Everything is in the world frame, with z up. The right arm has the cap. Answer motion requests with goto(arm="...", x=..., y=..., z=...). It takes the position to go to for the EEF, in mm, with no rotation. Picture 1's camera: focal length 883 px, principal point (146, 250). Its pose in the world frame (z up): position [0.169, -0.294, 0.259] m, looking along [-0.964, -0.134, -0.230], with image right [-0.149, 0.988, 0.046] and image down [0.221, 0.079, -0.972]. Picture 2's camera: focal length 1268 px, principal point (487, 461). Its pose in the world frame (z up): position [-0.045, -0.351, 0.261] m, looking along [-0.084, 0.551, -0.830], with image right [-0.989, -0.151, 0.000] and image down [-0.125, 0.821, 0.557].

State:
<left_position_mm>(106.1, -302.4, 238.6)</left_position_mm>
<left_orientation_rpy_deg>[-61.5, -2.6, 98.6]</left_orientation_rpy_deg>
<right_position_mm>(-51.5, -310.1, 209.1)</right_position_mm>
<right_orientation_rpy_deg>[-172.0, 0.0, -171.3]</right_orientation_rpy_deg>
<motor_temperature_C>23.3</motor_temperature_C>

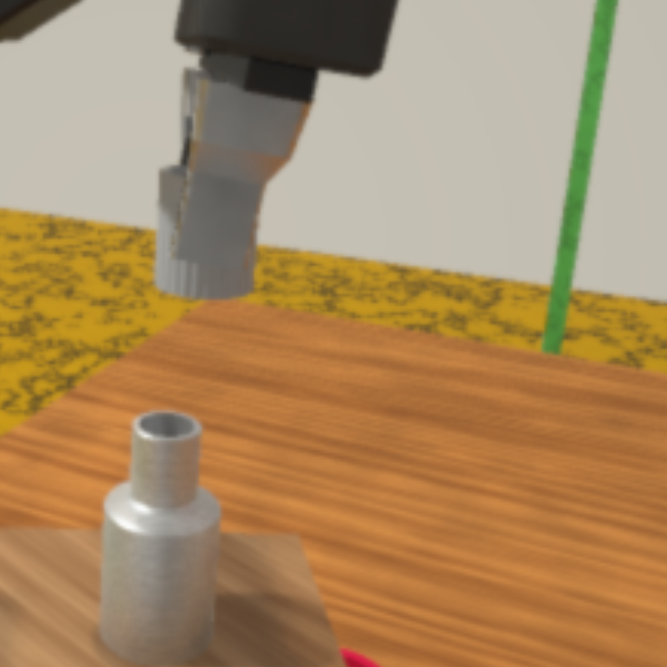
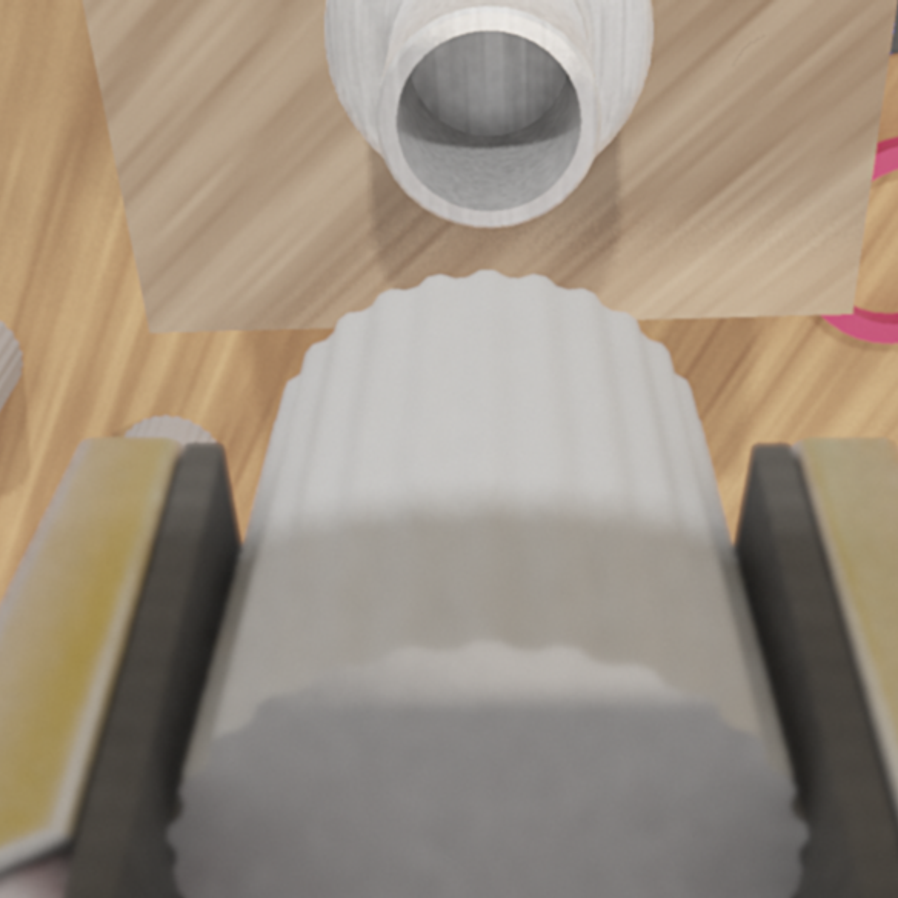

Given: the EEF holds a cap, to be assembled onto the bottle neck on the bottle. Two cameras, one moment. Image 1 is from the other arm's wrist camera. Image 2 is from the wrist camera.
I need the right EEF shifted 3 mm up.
goto(arm="right", x=-51.5, y=-310.1, z=212.1)
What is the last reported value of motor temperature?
23.3 C
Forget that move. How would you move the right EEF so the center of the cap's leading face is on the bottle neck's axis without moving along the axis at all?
goto(arm="right", x=-50.5, y=-317.4, z=209.1)
